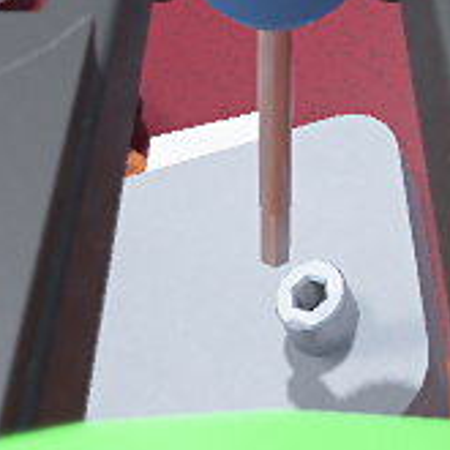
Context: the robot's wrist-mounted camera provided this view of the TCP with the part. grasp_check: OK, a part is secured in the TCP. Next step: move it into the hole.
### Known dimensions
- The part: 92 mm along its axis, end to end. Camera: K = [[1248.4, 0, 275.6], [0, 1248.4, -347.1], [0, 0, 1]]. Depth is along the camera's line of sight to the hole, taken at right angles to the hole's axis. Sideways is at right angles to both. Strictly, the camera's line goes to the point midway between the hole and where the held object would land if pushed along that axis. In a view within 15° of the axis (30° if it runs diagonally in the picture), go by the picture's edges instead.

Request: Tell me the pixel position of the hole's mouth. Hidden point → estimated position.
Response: (309, 292)

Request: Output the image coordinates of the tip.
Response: (275, 257)

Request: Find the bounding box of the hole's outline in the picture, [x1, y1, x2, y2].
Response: [294, 277, 324, 308]

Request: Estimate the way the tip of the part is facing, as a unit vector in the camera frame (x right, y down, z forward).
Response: [0.00, 0.95, 0.31]

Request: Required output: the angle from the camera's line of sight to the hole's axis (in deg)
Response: 40°

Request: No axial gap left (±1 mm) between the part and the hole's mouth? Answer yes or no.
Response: no

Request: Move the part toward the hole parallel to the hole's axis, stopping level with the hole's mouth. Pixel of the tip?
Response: (299, 301)

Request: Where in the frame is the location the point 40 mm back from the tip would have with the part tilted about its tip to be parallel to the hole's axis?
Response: (175, 69)

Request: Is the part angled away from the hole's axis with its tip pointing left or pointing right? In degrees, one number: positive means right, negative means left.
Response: -22

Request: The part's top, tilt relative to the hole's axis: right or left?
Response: right

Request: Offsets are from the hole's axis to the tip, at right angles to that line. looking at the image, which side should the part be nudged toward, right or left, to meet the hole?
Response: right

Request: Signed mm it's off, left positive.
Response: 2.0 mm
